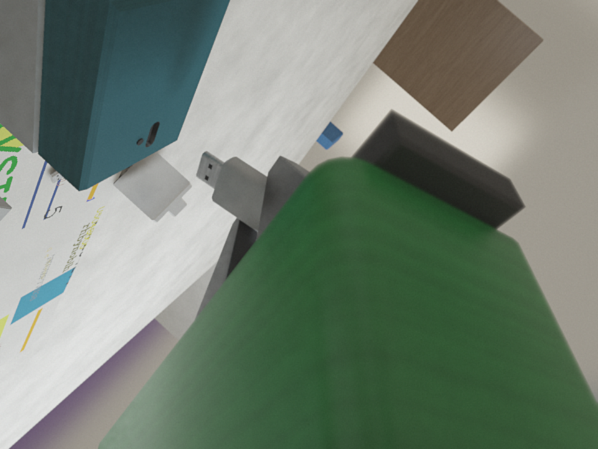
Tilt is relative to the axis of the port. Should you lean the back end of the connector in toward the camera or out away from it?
away
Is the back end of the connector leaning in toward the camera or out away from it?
toward
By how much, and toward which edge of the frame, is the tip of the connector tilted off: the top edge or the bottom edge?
8° toward the bottom edge
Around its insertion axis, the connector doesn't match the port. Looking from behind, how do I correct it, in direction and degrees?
Counter-clockwise by 8°
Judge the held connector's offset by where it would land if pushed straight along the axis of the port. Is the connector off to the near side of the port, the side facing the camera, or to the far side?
far
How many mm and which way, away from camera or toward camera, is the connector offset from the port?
2.3 mm away from the camera.
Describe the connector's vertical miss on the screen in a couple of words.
Too far up
